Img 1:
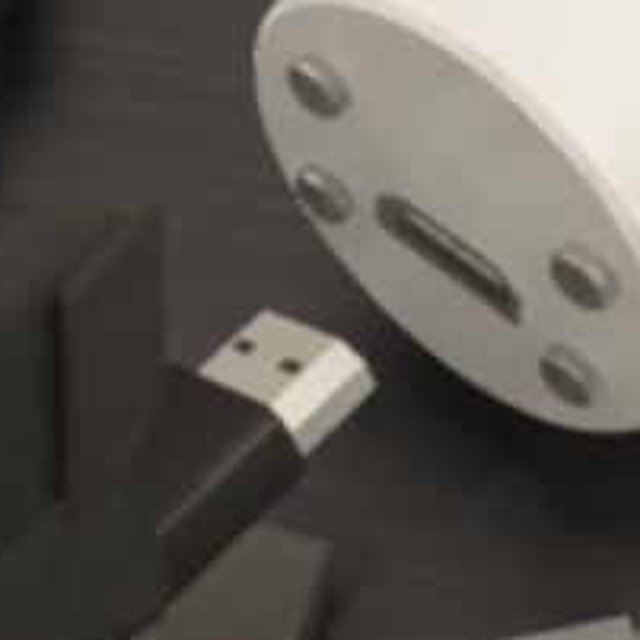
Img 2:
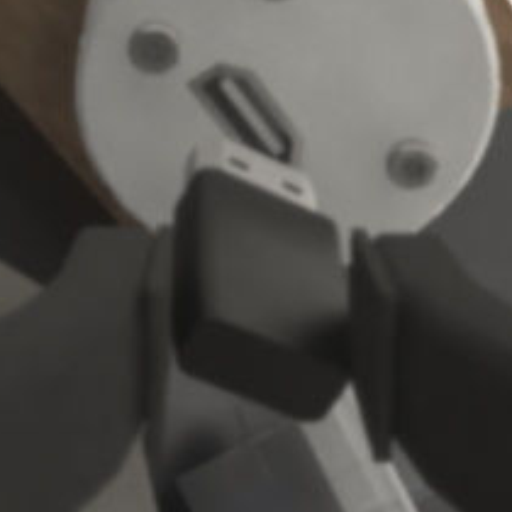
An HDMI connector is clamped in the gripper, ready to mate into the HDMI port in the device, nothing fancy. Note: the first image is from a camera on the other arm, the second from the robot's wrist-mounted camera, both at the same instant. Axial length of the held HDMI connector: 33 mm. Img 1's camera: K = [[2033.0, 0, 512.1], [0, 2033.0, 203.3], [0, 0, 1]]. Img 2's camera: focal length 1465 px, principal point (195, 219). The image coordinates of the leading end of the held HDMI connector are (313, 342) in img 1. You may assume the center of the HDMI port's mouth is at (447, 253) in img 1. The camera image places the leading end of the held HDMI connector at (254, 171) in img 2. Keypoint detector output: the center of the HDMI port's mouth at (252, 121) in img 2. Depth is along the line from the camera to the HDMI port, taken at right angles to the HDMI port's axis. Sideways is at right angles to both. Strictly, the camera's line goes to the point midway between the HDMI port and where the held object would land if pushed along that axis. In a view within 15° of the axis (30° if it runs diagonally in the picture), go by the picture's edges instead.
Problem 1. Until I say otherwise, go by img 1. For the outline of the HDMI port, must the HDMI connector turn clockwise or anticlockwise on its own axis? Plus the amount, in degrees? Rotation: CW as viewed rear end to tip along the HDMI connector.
Clockwise, 28.0°

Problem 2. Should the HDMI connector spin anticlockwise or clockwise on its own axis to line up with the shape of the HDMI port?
Clockwise

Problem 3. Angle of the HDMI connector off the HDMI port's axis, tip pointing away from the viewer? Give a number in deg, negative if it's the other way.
+0.3

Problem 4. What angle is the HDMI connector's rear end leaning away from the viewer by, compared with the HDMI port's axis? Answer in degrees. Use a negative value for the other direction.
-0.3
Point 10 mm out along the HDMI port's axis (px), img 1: (370, 326)
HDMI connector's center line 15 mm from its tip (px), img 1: (184, 462)
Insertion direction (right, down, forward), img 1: [0.64, -0.61, 0.46]
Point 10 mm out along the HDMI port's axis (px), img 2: (254, 166)
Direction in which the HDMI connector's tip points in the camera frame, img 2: [0.01, -0.55, 0.84]
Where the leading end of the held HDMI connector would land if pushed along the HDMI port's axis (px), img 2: (252, 102)
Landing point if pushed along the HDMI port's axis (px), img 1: (430, 232)

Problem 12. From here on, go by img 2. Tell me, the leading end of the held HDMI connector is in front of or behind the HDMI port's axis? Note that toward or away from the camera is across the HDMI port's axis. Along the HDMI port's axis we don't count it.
In front

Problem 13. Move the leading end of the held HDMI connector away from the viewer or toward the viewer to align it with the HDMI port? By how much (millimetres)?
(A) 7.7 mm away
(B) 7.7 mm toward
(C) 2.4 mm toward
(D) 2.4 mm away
D
